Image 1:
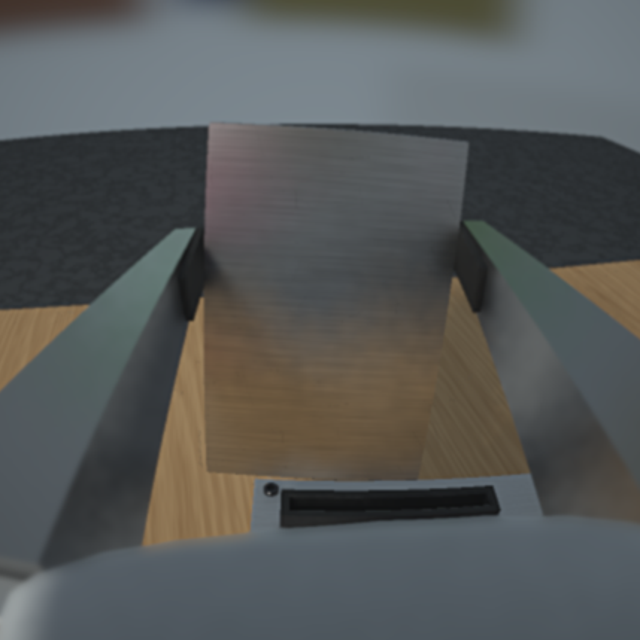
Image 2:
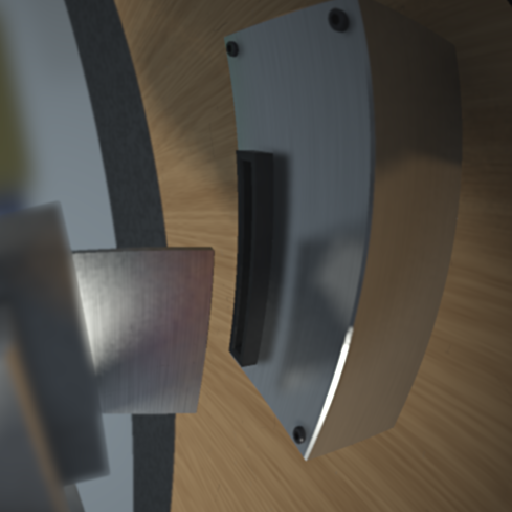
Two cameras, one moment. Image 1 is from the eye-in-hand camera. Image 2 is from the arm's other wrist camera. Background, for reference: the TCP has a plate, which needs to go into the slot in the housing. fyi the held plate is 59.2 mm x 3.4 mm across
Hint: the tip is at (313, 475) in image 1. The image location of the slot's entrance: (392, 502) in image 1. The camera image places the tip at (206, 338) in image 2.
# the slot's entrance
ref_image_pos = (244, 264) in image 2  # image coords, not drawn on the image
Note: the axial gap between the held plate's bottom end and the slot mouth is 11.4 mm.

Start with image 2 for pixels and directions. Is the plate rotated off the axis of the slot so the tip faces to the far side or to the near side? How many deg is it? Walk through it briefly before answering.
If it were straight, the plate would be seen about 67° from end-on
It's seen about 77° from end-on
Its back end leans 77 - 67 = 10° to the far side, so its tip points to the near side
=> near side, 10°

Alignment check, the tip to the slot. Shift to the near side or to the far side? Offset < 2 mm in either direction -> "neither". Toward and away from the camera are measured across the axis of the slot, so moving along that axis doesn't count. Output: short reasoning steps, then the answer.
Image 2: tip at (206, 338), slot at (244, 264)
Image 1: tip at (313, 475), slot at (392, 502)
Let g be the gap along the axis, d the offset away from image 2's camera, and s the offset downward in image 2
s ≈ 20.6 mm
In image 2 it looks 14.9 mm out along the axis: 0.87 g + 0.5 d - 0.05 s = 14.9
In image 1 it looks -23.2 mm across the axis (right is positive): -0.7 d - 0.71 s = -23.2
Solving: g = 11.3 mm, d = 12.2 mm
=> near side

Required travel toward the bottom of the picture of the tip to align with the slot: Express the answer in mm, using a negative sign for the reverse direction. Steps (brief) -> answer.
Tip at (206, 338), slot at (244, 264)
Gap along the axis ≈ 11.4 mm
Pushed straight in, it lands at (236, 333)
Its miss has a component of 67.5 px toward the bottom of the picture
Scale that way ≈ 3.27 px/mm
Offset = 67.5 / 3.27 = 20.6 mm
=> -20.6
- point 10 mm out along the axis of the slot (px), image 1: (397, 481)
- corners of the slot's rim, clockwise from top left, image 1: (289, 495), (487, 491), (490, 503), (289, 508)
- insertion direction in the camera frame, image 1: [-0.06, 0.90, 0.44]
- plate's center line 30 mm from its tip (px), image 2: (114, 340)
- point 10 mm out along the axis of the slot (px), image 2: (216, 267)
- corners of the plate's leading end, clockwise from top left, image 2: (211, 246), (214, 250), (196, 413), (195, 406)
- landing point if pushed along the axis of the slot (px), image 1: (311, 500)
